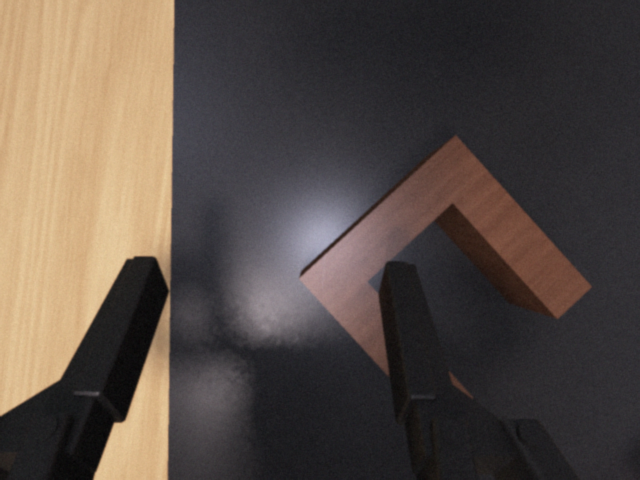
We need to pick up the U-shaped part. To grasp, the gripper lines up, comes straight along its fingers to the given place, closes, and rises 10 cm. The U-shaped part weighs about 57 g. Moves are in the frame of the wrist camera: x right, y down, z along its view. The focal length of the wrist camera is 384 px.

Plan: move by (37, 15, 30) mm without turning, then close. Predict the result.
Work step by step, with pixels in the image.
Open fingertips: (300, 307) and (470, 310)
Their height above the table: 23 mm
Way in: clear.
The fingers overlap it by 19 mm from their tips.
Width at the pads: 44 mm
Once gripped, the pads press on it head-on.
Weight: about 57 g
Center of mass: (421, 266)
The pads can hold that.
Answer: It's held firmly, and lifts cleanly.
